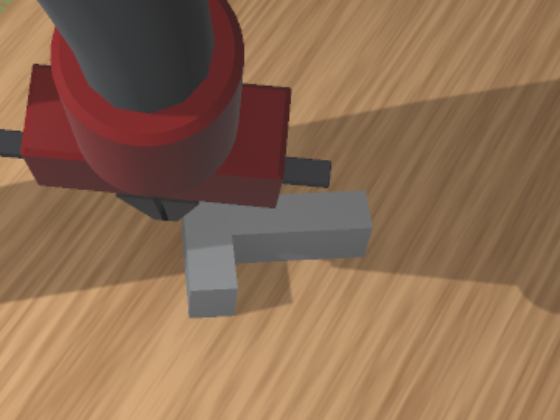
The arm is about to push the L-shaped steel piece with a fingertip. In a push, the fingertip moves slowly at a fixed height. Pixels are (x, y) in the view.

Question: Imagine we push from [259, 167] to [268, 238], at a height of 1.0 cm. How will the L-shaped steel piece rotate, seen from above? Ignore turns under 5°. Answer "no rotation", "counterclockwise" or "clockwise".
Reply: clockwise
